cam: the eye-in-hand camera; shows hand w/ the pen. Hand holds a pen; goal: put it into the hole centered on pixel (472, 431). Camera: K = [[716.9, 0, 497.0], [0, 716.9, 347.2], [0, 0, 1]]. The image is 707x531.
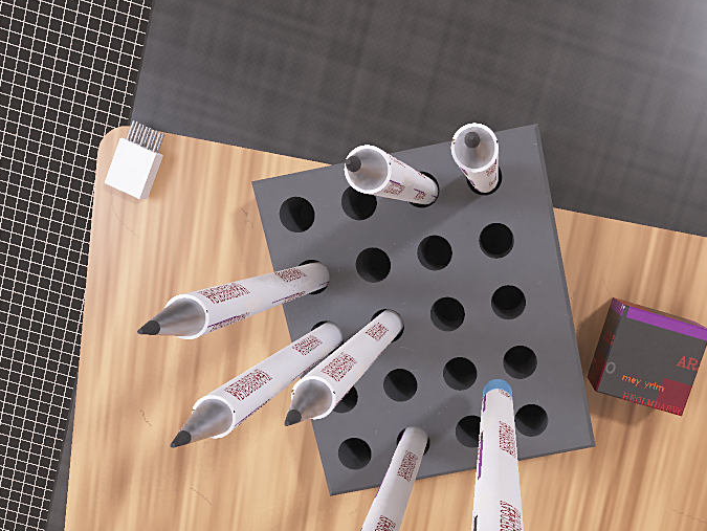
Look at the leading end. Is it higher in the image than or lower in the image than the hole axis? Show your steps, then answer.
Leading end at [497, 392], hole at [472, 431]
Gap along the axis ≈ 23.1 mm
Pushed straight in, it lands at [497, 376]
Its miss has a component of 54.7 px toward the top of the picture
Scale that way ≈ 2.72 px/mm
Offset = 54.7 / 2.72 = 20.1 mm
So: Higher

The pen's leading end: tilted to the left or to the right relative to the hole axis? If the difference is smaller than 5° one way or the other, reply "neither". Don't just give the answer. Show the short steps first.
Leading end at [497, 392]
50 mm back along its center line: [497, 439]
If it were straight, that would be at [497, 439]
The difference has a component of 0.0 px to the left
At about 3.93 px/mm, that's 0.0 / 3.93 = 0.0 mm
Its back end leans asin(0.0 / 50) = 0° that way
So: neither
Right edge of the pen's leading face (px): [508, 392]
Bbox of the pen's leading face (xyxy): [486, 381, 508, 403]
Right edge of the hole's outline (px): [488, 431]
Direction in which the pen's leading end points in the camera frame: [0.00, -0.18, 0.98]
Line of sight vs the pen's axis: 14°
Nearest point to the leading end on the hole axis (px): [469, 452]
